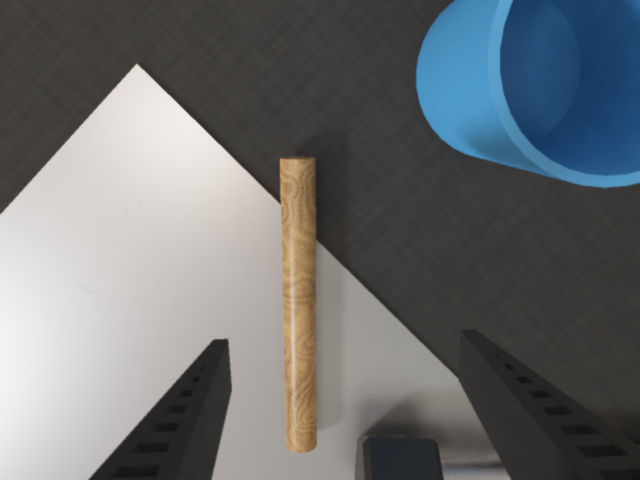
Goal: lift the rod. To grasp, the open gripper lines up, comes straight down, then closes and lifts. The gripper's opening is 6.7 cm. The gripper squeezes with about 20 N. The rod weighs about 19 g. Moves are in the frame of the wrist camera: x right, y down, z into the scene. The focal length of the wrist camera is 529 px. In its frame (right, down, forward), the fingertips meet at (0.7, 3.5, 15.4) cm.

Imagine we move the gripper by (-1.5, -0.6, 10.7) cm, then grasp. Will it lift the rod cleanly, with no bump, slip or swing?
Yes.

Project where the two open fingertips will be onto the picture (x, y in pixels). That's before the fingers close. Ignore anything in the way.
(236, 301) and (372, 296)

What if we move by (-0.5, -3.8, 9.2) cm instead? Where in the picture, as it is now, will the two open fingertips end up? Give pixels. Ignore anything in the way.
(253, 236) and (397, 231)

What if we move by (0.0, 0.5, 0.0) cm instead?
(230, 381) and (459, 372)

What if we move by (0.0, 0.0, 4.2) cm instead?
(249, 337) and (429, 330)
